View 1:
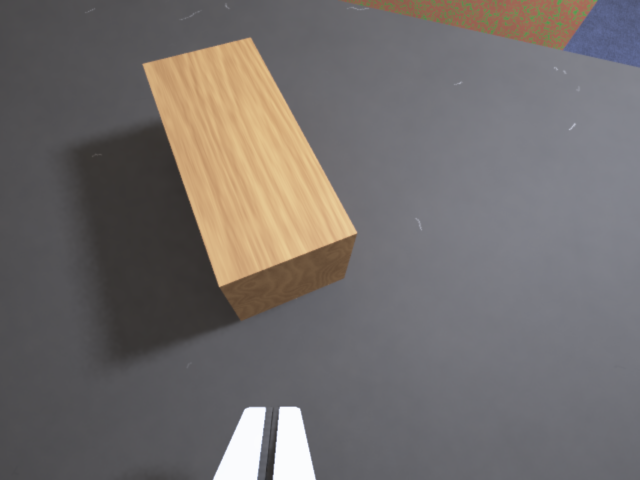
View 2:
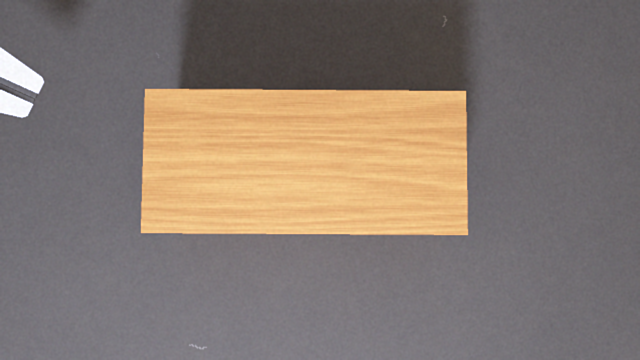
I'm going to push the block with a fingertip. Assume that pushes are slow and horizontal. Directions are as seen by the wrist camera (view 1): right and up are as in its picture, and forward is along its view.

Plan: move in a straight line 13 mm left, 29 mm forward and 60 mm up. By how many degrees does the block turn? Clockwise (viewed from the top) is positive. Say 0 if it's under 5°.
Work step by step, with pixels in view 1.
The push goes from [273, 412] to [250, 232].
In view 1, it goes mostly up.
The center of mass is at [246, 174]. Projected to the push's height, it's at [240, 148].
The push's line passes through the center of mass.
Pushing up, through the center of mass, slides it with almost no turn.
Answer: 0
